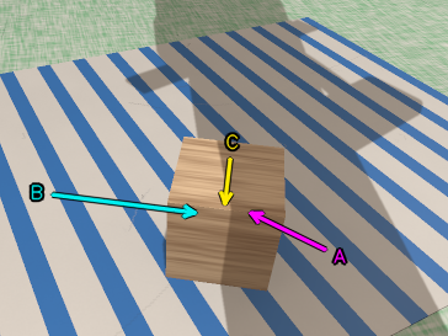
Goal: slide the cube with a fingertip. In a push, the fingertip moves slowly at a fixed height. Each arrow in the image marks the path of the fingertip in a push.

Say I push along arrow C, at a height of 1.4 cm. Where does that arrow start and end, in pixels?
From (230, 159) to (224, 203)

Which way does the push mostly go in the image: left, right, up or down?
down

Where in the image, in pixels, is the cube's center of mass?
(224, 212)

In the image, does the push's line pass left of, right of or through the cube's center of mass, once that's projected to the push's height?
Through it

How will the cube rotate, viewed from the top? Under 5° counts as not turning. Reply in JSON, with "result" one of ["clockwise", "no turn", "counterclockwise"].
{"result": "no turn"}
